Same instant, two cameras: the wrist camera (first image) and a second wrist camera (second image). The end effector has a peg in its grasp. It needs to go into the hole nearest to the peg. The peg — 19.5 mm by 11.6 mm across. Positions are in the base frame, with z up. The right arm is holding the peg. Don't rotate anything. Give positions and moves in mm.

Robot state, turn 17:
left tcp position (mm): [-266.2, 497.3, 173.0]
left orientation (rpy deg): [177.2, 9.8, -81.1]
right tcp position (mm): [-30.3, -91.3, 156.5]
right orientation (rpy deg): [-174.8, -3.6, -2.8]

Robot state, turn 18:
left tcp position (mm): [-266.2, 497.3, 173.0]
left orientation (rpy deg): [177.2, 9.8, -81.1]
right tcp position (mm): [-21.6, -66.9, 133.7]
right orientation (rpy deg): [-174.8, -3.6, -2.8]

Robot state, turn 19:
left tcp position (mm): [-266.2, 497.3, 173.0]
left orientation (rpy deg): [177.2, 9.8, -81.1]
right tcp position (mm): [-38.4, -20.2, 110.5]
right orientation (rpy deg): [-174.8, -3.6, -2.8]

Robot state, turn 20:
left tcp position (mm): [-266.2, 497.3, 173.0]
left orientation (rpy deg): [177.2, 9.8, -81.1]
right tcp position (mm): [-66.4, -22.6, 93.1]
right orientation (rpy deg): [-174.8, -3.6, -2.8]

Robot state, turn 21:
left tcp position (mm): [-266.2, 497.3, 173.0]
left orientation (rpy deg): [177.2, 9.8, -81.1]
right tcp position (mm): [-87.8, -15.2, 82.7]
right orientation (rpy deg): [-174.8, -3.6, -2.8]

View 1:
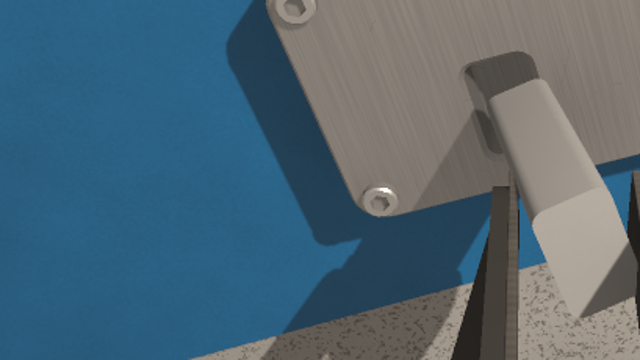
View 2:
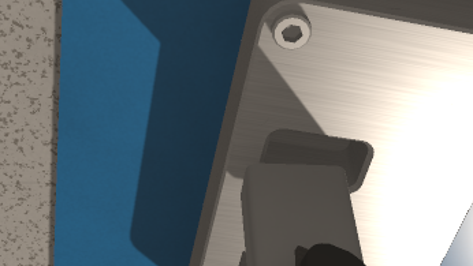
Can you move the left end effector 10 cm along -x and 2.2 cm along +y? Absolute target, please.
[-366.2, 519.3, 173.0]
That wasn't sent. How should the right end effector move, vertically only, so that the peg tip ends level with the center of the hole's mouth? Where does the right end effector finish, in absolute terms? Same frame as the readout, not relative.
[-87.8, -15.2, 79.1]
